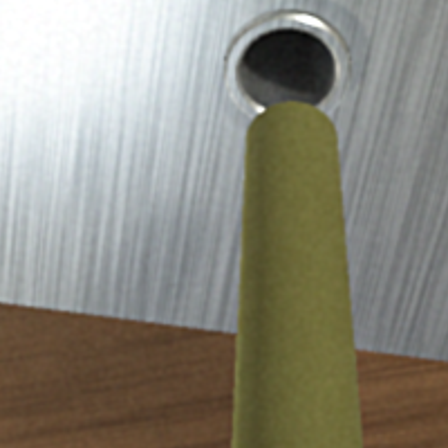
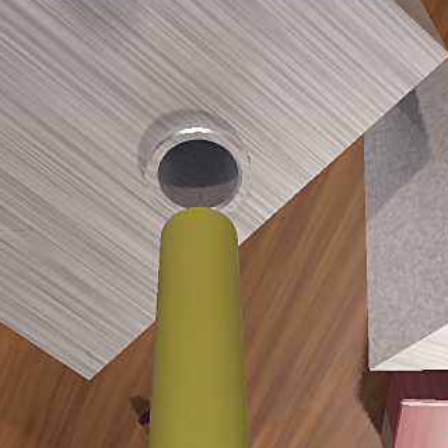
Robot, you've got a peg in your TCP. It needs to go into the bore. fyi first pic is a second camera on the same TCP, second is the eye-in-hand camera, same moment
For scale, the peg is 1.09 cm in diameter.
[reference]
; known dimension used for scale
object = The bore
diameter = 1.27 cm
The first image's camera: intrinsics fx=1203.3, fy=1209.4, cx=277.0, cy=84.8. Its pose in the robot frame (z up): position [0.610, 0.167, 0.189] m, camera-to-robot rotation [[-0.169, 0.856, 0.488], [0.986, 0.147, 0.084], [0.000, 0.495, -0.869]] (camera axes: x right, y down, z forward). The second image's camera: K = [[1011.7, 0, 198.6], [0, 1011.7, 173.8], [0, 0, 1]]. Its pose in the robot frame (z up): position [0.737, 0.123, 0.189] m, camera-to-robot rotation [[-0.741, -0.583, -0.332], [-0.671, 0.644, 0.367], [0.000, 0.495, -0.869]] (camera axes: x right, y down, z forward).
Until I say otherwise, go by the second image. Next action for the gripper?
It's lined up and straight, so push it straight in.
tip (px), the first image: [291, 141]
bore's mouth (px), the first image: [287, 73]
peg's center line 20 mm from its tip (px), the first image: [293, 246]
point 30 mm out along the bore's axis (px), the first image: [289, 210]
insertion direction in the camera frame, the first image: [0.00, -0.50, 0.87]
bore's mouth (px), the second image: [198, 177]
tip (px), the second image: [199, 239]
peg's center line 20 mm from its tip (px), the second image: [199, 328]
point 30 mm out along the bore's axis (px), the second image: [197, 292]
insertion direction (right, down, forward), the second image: [0.00, -0.50, 0.87]
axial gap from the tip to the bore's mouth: 16.9 mm
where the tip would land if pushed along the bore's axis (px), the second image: [199, 179]
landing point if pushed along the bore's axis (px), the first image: [290, 71]
